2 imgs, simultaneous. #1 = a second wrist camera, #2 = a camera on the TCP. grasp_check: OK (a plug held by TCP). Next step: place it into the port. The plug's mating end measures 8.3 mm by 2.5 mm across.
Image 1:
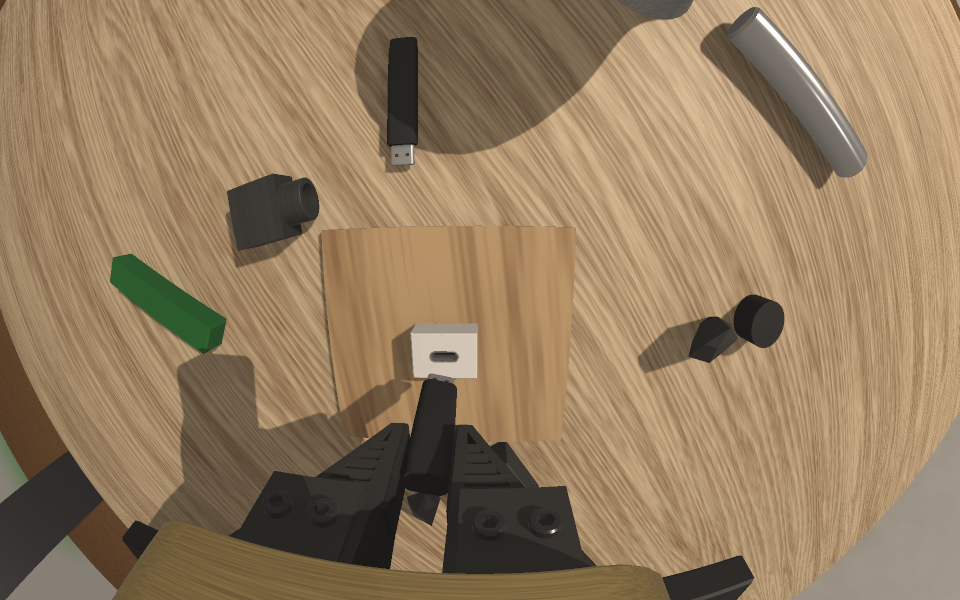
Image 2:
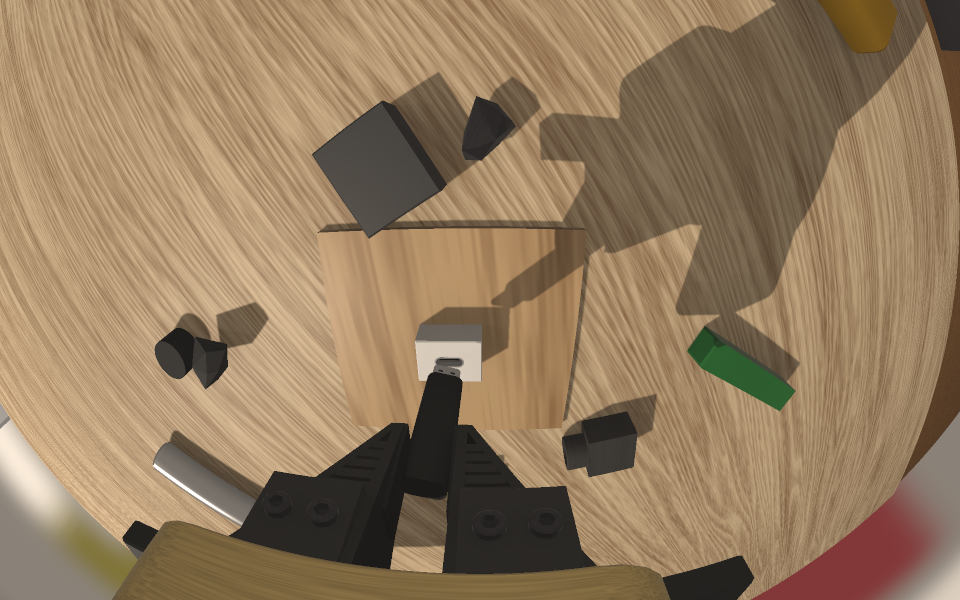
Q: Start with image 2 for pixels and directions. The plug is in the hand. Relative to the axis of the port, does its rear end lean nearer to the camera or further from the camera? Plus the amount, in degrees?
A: Nearer, 2°
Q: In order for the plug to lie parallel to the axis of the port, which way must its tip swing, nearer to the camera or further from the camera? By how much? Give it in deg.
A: Nearer, 2°
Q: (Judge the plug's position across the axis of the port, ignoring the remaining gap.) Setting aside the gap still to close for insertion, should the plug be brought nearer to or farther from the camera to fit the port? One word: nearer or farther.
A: farther
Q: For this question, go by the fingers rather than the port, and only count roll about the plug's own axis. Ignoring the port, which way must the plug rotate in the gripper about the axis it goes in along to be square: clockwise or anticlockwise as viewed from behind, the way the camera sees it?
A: anticlockwise
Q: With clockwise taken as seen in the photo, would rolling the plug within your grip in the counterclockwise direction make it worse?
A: No
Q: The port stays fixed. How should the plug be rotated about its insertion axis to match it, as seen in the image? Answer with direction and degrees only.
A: counterclockwise 13 degrees
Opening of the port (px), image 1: (444, 356)
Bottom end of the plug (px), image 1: (440, 378)
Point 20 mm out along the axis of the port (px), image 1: (437, 382)
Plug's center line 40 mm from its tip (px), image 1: (429, 460)
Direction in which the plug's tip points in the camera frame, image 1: [-0.03, -0.27, 0.96]
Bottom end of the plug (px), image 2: (447, 369)
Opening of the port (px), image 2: (449, 362)
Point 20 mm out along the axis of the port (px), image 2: (444, 399)
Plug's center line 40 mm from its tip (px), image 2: (429, 463)
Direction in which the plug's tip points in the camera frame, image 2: [0.03, -0.36, 0.93]
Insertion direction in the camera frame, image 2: [0.00, -0.40, 0.92]
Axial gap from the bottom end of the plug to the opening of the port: 9.5 mm
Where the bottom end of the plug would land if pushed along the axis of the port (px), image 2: (449, 353)
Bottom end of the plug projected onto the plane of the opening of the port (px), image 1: (443, 366)
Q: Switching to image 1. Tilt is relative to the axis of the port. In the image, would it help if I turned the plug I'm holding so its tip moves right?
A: Yes
